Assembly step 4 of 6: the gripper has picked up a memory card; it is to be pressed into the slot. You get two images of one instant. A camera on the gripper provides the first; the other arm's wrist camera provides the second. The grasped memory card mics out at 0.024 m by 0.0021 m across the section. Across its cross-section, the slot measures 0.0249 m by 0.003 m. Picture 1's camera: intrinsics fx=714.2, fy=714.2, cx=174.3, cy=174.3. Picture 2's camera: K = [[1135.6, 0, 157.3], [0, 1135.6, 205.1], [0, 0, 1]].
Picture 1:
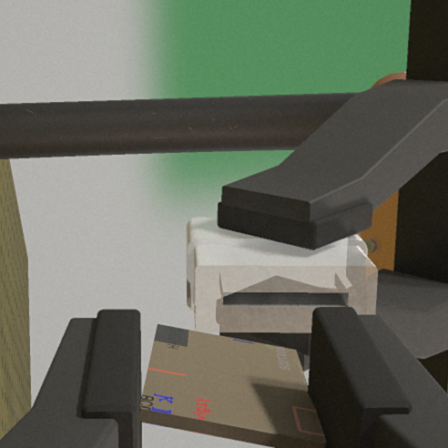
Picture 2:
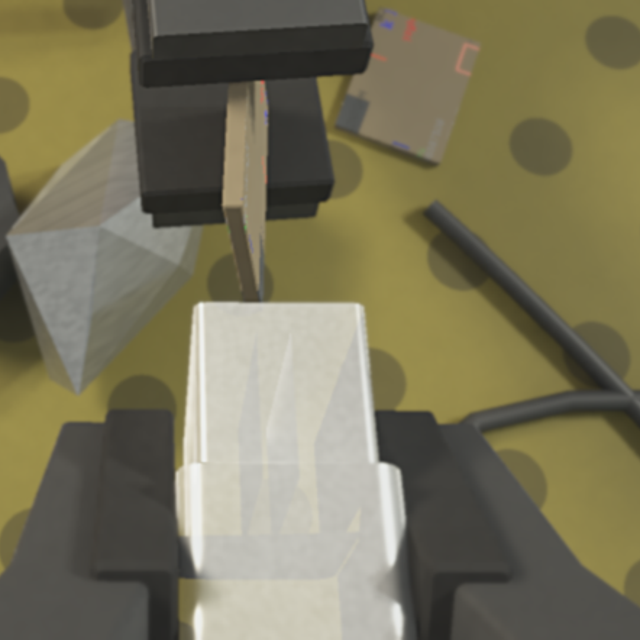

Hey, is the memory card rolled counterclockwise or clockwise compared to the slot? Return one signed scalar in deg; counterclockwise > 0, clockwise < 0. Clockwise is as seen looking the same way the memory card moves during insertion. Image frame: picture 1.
-9.8
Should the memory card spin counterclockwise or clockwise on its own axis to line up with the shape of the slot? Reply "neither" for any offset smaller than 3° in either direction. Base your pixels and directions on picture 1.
counterclockwise
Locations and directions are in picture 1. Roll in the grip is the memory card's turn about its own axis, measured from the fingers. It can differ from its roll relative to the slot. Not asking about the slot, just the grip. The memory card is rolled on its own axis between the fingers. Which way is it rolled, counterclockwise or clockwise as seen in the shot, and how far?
Clockwise, 10.2°
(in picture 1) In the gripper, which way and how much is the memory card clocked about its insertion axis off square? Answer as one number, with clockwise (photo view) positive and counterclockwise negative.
10.2°
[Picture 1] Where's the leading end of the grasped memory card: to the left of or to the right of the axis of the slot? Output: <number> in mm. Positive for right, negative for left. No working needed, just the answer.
-13
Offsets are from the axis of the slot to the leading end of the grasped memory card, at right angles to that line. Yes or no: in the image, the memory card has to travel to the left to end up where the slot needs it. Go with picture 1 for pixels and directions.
No
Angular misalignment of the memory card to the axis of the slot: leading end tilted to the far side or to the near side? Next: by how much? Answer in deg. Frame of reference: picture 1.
4.5° to the far side
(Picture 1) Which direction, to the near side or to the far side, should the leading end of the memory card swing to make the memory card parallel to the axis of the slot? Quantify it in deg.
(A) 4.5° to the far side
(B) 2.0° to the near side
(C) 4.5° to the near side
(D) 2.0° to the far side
C
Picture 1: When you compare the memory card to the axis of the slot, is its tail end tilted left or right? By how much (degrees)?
1.1° left
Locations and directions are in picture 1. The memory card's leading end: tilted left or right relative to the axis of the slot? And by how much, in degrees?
1.1° right
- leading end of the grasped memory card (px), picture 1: [225, 342]
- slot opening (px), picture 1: [285, 299]
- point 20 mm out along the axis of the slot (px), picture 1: [302, 342]
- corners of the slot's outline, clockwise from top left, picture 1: [223, 292], [348, 292], [348, 306], [222, 306]
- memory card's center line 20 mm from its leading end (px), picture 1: [228, 391]
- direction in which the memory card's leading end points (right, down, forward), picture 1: [0.05, -0.12, 0.99]
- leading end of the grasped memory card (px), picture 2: [244, 263]
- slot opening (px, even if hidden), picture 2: [261, 385]
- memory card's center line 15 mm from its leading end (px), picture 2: [248, 157]
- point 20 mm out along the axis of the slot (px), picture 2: [253, 205]
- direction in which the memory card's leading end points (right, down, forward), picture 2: [-0.07, 0.84, -0.54]
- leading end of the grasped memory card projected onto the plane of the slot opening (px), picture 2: [250, 431]
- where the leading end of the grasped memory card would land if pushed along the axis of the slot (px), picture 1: [219, 299]
